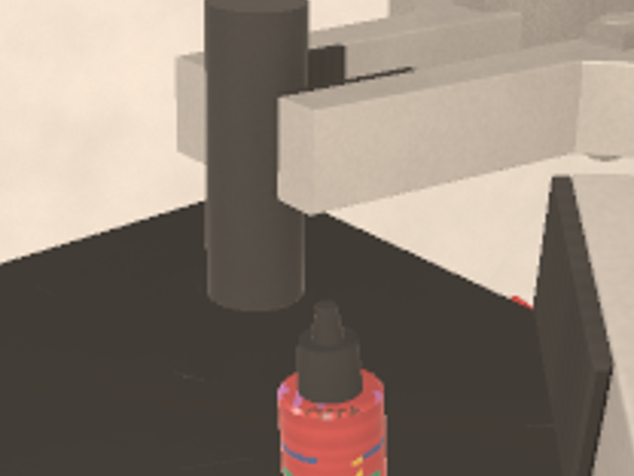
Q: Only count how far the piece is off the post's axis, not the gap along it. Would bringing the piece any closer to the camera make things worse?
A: Yes

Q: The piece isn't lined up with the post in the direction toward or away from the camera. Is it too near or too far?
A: Too near

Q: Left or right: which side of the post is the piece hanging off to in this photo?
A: left

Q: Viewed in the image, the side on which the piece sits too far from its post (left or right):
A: Left

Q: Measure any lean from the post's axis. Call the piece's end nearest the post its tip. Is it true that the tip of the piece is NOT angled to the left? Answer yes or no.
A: no
